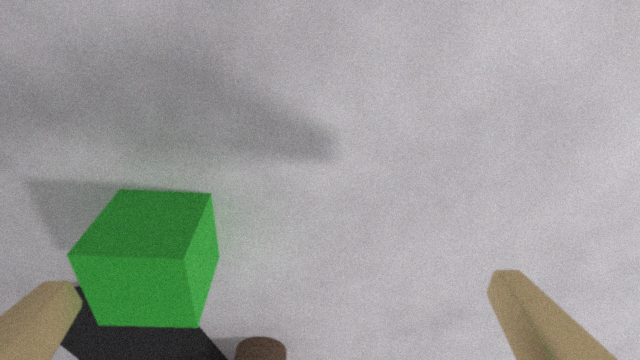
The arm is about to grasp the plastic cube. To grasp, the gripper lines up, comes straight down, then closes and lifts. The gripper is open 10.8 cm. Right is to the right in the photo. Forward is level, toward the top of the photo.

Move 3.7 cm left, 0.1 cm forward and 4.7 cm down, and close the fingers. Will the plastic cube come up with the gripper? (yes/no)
no
